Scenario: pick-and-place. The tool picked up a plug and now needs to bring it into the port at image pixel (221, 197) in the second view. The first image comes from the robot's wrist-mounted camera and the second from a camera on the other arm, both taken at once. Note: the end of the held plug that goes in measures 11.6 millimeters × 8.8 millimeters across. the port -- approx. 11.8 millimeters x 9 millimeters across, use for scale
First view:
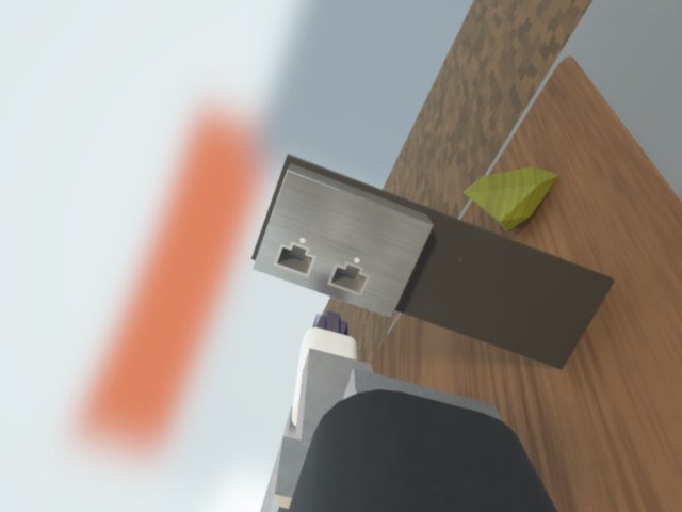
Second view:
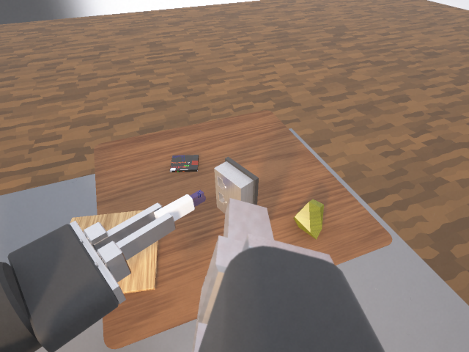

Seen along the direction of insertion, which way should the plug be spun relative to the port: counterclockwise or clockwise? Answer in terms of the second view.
It should be spun clockwise.
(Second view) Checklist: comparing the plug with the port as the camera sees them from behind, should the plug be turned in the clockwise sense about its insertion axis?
Yes
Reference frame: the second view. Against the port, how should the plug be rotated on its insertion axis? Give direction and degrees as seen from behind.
Clockwise 5°
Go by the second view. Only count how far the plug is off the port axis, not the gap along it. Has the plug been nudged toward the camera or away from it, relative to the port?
Away from it
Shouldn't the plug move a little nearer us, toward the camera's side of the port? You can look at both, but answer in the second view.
Yes
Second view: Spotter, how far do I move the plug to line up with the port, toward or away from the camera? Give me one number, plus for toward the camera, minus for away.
+7.4 mm
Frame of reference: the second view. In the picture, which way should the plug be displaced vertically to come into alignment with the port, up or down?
Down
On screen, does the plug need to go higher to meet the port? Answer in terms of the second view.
No
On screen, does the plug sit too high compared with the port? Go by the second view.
Yes
